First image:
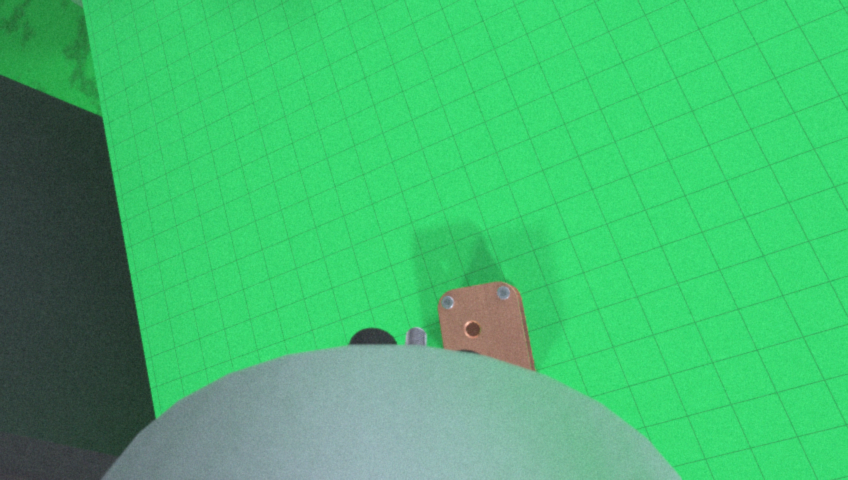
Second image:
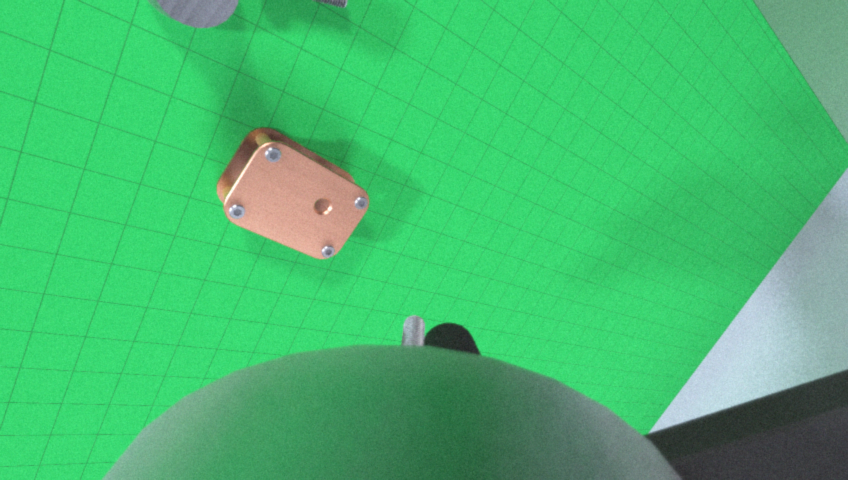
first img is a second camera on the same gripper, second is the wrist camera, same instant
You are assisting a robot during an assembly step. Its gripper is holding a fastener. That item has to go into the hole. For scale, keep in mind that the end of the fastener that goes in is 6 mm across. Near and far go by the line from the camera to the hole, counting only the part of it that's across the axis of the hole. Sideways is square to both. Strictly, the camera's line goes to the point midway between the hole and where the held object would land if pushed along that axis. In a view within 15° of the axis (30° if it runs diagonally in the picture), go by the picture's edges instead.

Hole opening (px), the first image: (472, 329)
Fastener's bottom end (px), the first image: (416, 335)
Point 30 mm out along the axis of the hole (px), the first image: (457, 332)
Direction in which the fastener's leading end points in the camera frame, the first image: [0.03, -0.34, 0.94]
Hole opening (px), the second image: (322, 206)
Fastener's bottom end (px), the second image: (414, 324)
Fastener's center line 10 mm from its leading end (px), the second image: (412, 343)
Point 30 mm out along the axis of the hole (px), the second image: (349, 241)
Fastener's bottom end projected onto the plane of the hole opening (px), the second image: (325, 206)
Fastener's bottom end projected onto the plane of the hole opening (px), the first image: (471, 327)

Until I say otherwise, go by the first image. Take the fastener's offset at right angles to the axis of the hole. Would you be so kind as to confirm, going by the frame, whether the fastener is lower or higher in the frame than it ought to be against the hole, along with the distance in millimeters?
Higher, 0.9 mm

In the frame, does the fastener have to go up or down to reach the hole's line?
It has to go down in the frame.

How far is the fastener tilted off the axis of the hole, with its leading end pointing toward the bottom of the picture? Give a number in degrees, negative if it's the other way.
-28

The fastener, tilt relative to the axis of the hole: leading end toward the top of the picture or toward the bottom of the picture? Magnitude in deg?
28° up

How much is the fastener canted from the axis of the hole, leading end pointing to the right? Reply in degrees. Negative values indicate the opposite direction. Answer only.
-13
